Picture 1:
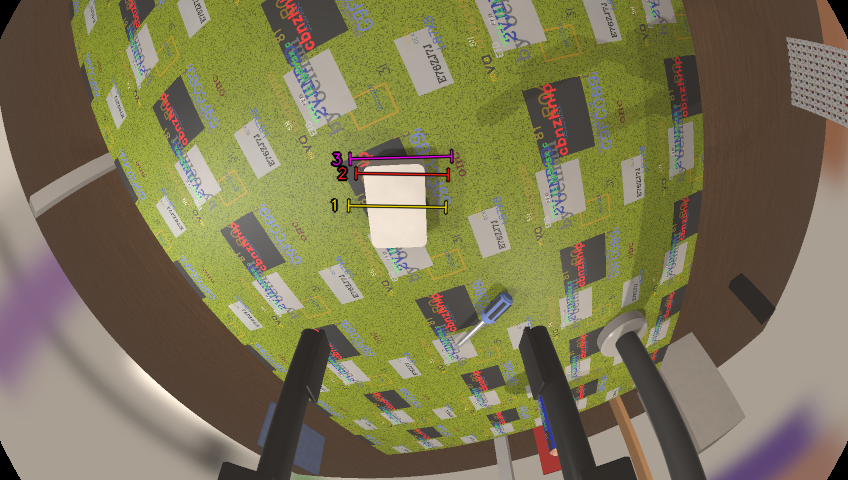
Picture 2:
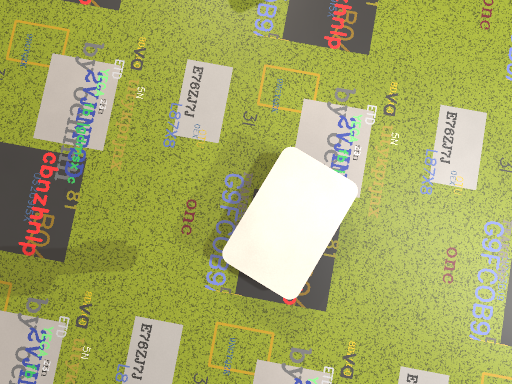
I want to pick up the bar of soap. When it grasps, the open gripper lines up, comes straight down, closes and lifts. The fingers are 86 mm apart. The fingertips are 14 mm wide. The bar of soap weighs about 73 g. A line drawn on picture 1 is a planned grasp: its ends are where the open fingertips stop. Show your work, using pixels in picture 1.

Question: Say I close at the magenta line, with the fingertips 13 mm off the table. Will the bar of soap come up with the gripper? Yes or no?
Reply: Open fingertips: (350, 158) and (451, 156)
Way in: clear.
The fingers overlap it by 10 mm from their tips.
They only catch its edge, so the first finger pushes it aside.
Answer: No
